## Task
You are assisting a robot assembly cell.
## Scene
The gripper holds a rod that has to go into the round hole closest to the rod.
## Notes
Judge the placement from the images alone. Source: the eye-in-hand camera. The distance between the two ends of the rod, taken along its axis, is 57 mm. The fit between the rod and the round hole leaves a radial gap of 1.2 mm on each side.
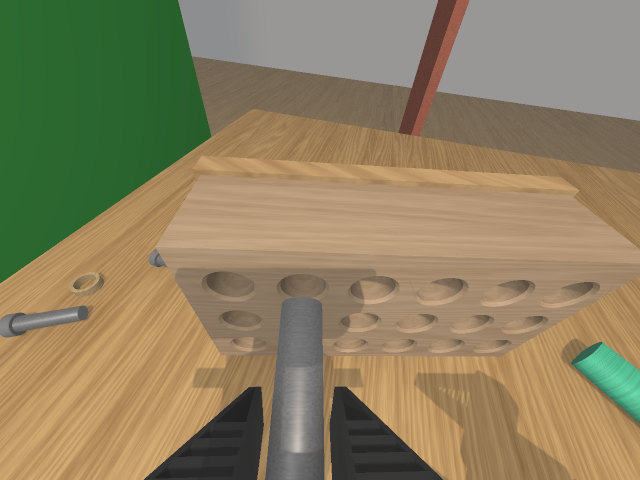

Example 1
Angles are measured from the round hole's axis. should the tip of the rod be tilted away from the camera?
yes
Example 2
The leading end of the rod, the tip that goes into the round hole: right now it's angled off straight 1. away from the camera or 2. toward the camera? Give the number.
2
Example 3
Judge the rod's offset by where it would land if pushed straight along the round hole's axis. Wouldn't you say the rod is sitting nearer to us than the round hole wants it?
No
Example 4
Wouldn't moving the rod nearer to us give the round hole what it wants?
Yes
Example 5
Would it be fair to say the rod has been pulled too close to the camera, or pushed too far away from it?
pushed
